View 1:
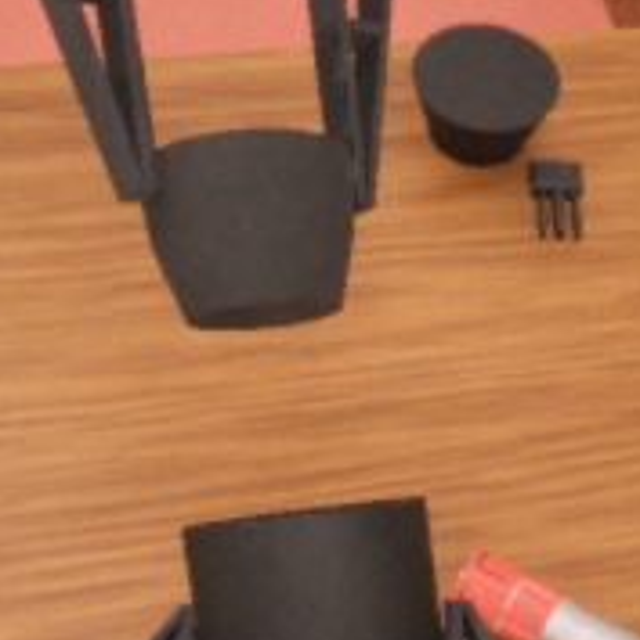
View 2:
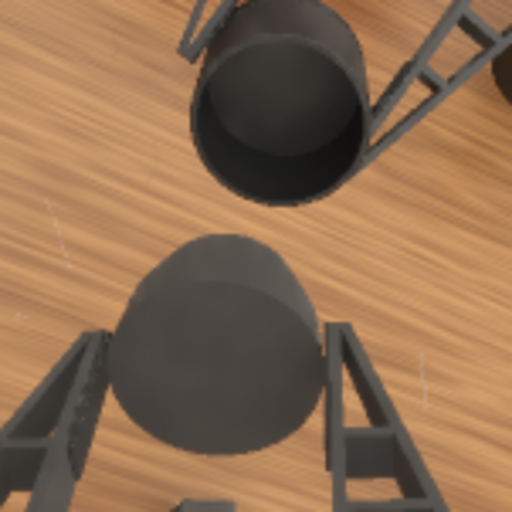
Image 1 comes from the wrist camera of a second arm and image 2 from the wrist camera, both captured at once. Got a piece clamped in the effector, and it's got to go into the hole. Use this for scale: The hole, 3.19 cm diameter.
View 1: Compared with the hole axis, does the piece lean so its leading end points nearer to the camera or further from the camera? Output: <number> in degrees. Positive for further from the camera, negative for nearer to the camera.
0
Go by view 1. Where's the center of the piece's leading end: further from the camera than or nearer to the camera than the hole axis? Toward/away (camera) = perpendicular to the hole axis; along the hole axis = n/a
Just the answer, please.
Further
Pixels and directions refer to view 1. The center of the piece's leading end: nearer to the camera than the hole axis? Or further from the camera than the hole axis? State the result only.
Further
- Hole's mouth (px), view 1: [304, 511]
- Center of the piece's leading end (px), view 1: [265, 317]
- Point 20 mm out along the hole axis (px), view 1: [284, 369]
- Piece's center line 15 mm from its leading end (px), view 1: [251, 219]
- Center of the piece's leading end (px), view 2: [227, 295]
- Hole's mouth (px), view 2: [281, 125]
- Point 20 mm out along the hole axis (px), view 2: [277, 168]
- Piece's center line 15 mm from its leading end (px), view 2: [220, 344]
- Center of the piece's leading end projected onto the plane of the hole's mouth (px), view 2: [239, 216]
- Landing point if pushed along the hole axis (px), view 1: [292, 509]
